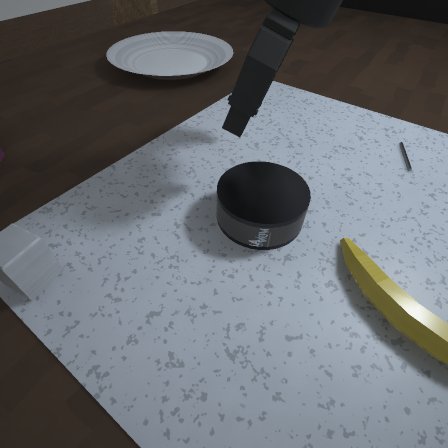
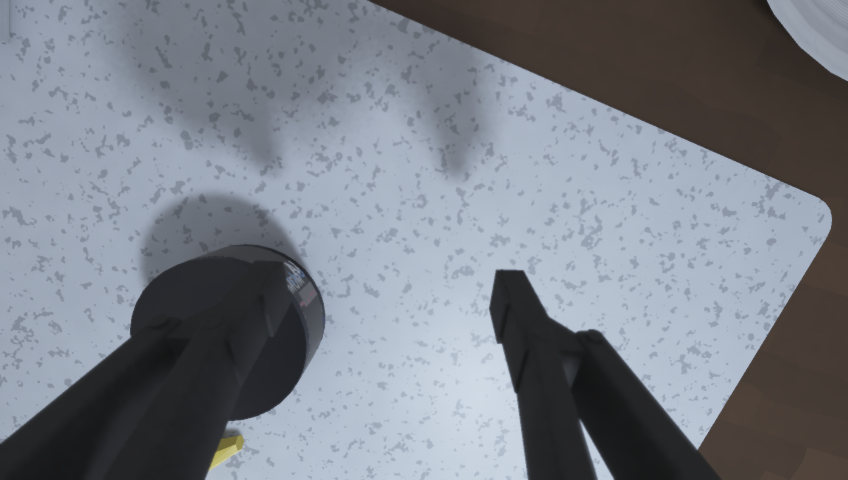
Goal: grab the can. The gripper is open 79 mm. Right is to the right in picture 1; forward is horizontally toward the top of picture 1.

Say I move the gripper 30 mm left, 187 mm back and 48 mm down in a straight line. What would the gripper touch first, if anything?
The can
